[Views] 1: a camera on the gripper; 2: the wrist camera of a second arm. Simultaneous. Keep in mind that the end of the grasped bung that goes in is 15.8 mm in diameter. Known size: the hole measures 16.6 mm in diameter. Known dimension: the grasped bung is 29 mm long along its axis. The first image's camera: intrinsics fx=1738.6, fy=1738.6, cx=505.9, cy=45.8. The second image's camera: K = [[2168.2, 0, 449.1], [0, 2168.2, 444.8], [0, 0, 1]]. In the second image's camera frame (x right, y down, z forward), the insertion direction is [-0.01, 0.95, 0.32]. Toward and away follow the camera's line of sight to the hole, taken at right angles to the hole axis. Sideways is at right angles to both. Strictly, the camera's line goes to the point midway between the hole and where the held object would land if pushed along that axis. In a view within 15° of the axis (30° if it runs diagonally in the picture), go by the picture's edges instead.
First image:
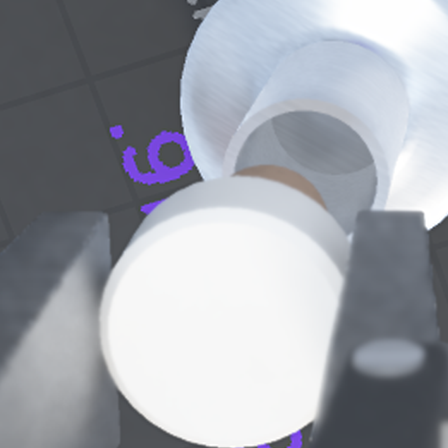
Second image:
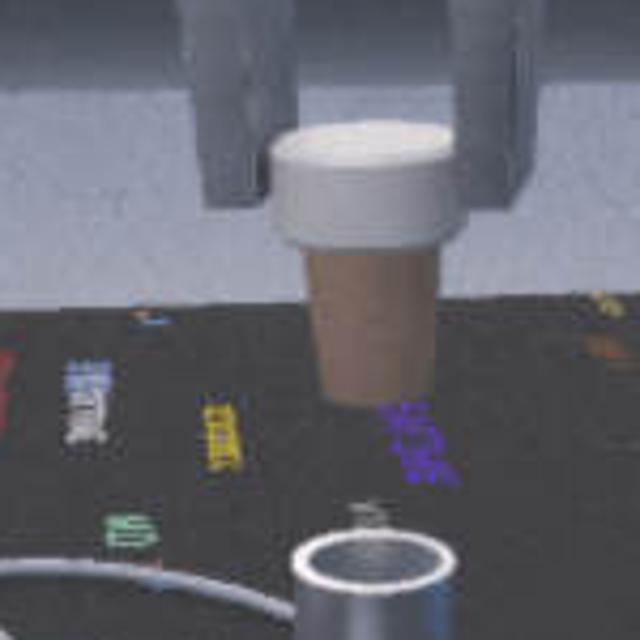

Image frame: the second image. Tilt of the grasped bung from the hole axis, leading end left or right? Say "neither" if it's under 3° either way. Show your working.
Leading end at [377, 390]
20 mm back along its center line: [371, 221]
If it were straight, that would be at [376, 221]
The difference has a component of 5.4 px left
At about 8.86 px/mm, that's 5.4 / 8.86 = 0.6 mm
Its rear end leans asin(0.6 / 20) = 2° that way, so its leading end points right
=> neither
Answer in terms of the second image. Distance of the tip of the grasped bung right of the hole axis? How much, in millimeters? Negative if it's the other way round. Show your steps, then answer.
Leading end at [377, 390], hole at [374, 560]
Gap along the axis ≈ 22.1 mm
Pushed straight in, it lands at [377, 567]
Its miss has a component of 3.8 px right
Scale that way ≈ 8.36 px/mm
Offset = 3.8 / 8.36 = 0.5 mm
=> 0.5
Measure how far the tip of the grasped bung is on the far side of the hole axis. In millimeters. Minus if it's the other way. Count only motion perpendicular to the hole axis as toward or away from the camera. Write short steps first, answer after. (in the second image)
The second image: leading end at [377, 390], hole at [374, 560]
The first image: leading end at [267, 223], hole at [305, 179]
Let g be the gap along the axis, d the offset away from the second image's camera, and s the offset to the right in the second image
s ≈ 0.5 mm
In the second image it looks 19.6 mm out along the axis: 0.93 g + 0.37 d = 19.6
In the first image it looks 5.5 mm out along the axis: 0.33 g + 0.77 d + 0.55 s = 5.5
Solving: g = 22.2 mm, d = -2.7 mm
=> -2.7
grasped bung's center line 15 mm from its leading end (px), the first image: [248, 274]
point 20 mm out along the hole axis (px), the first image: [280, 237]
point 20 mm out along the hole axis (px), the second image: [373, 401]
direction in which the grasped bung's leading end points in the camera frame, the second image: [0.02, 0.95, 0.32]
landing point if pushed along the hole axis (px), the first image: [297, 160]
